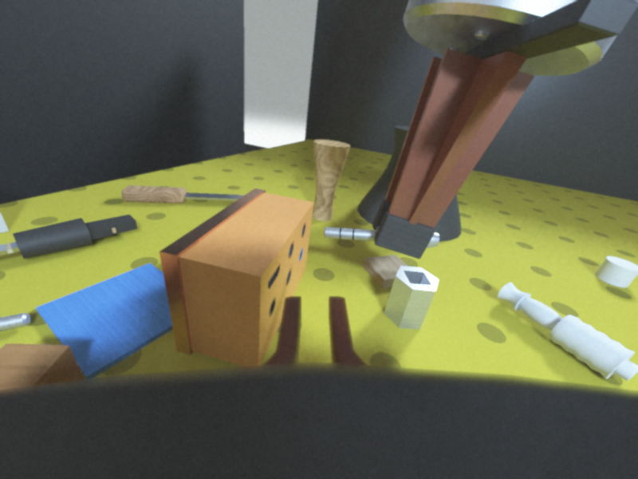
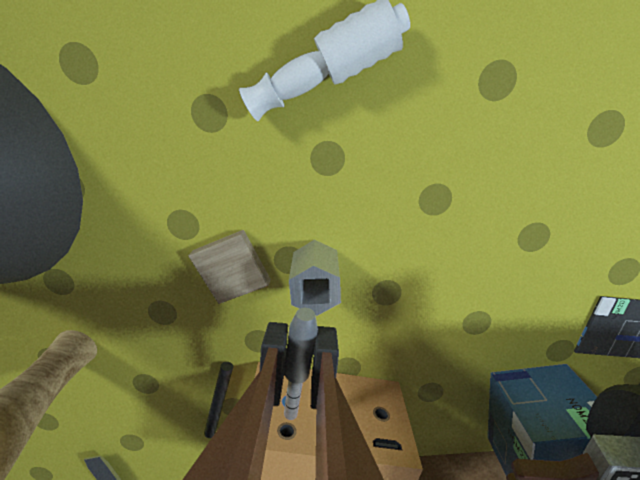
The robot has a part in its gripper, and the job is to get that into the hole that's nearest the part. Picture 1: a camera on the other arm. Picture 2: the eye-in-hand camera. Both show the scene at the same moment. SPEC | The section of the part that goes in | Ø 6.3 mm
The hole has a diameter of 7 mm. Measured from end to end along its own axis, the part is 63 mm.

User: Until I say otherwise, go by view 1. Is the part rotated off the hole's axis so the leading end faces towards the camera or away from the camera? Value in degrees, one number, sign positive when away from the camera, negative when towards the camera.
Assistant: 1
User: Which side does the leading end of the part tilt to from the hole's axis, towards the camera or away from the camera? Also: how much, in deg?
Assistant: away, 1°
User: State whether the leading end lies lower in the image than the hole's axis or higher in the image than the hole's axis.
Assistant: higher
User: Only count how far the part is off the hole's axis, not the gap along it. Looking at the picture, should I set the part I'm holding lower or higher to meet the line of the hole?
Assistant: lower
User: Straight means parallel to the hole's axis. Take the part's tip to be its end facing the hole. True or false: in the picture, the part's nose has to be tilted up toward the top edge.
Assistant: True
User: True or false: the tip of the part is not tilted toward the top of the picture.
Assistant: True
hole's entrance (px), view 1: [303, 230]
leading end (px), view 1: [324, 232]
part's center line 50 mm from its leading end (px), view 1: [412, 238]
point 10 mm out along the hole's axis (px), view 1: [319, 233]
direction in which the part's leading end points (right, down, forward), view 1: [-0.98, -0.07, 0.17]
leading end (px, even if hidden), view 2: [290, 414]
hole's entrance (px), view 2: [286, 430]
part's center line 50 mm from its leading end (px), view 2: [301, 338]
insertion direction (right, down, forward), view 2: [-0.18, 0.91, 0.38]
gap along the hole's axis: 12.7 mm
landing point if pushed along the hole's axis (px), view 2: [286, 433]
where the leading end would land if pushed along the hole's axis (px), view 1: [303, 228]
